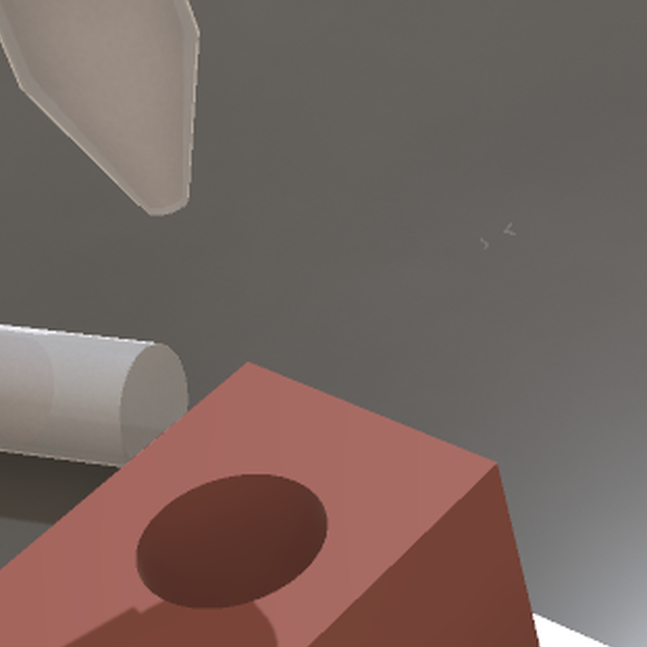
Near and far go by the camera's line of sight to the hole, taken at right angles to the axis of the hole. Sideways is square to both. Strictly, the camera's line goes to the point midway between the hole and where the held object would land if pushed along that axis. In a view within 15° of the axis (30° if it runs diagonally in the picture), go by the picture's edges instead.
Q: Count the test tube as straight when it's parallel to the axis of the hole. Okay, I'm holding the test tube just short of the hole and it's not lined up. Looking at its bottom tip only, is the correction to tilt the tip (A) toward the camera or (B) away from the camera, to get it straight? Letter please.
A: B

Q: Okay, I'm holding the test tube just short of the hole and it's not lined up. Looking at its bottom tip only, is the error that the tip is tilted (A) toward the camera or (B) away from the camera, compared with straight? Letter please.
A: A

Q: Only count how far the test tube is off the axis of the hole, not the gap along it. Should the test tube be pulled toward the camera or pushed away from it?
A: pulled

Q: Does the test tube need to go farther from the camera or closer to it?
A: Closer to the camera, by 18.9 mm.

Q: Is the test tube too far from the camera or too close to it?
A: Too far from the camera, by 18.9 mm.

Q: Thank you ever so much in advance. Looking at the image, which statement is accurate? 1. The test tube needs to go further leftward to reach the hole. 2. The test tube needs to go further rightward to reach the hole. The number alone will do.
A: 1

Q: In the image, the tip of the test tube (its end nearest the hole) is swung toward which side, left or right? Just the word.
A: right

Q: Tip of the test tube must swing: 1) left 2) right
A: 1

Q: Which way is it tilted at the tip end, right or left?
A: right
